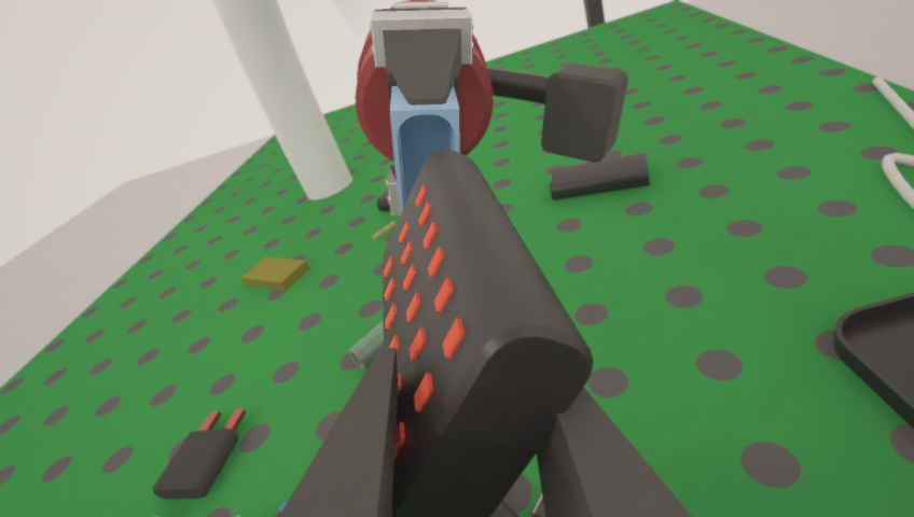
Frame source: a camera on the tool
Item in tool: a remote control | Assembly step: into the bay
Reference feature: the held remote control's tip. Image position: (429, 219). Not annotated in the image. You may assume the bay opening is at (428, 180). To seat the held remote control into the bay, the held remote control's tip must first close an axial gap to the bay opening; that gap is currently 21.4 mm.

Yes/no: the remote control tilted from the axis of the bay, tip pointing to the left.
Yes
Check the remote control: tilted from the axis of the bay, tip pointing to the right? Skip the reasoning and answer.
No
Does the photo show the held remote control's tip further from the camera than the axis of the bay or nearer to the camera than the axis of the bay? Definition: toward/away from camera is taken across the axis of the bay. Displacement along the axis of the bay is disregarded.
Further
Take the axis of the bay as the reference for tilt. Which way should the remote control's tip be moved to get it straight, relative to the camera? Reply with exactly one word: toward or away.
toward
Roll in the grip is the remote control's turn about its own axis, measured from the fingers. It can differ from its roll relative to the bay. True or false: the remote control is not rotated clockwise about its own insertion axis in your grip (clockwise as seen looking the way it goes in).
False
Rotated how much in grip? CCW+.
-24°
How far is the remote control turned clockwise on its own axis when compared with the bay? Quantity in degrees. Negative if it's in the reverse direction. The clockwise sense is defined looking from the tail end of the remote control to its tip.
+27
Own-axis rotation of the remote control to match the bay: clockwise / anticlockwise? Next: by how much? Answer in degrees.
Anticlockwise, 27 degrees
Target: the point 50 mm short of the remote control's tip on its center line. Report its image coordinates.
(451, 311)
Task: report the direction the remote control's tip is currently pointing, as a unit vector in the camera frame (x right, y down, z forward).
[-0.15, -0.46, 0.87]
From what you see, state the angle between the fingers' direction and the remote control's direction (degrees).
10 degrees
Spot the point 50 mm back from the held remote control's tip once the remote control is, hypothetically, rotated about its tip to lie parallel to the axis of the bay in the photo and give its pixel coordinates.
(436, 338)
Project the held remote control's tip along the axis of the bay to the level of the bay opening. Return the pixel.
(426, 185)
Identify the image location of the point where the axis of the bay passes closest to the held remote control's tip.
(430, 213)
